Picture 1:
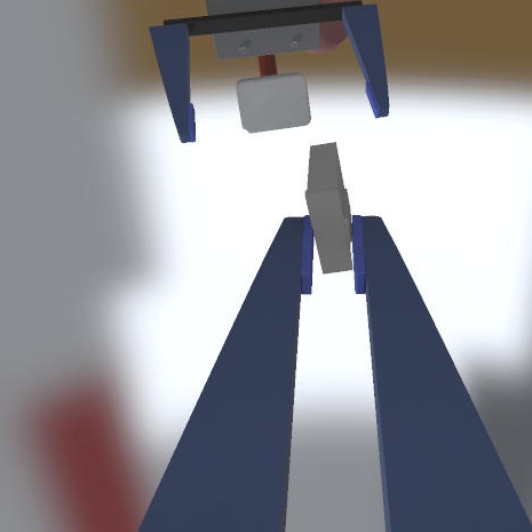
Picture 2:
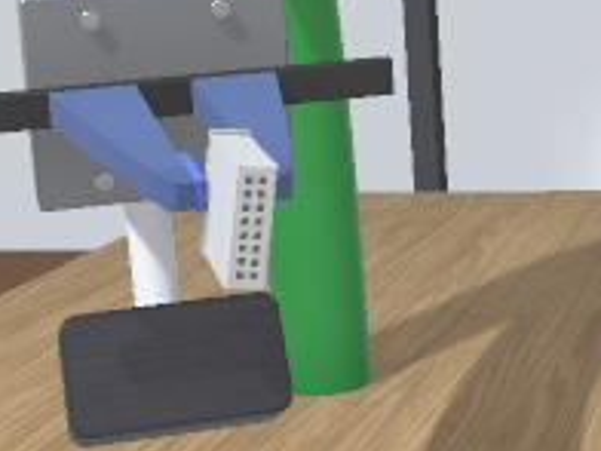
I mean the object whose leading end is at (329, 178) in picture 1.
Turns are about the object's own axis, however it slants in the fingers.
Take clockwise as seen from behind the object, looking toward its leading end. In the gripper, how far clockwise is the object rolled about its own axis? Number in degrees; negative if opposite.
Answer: -9.3

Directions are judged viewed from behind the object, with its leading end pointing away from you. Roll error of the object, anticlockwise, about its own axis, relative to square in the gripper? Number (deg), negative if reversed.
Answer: +9.3
